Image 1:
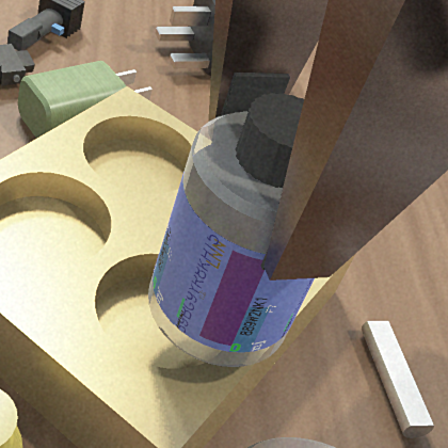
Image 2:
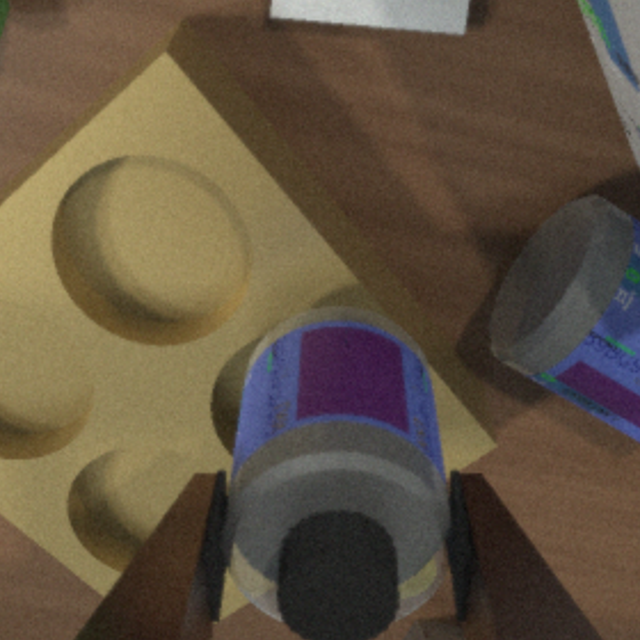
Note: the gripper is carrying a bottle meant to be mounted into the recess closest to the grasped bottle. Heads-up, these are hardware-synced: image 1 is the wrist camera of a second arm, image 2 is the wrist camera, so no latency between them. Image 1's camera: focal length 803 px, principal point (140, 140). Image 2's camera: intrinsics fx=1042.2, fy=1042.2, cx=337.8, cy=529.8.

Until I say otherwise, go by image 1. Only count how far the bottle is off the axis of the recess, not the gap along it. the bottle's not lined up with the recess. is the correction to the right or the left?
to the left
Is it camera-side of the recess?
Yes.
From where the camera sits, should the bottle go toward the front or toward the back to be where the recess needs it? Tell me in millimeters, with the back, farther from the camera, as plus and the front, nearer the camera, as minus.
+1.4 mm
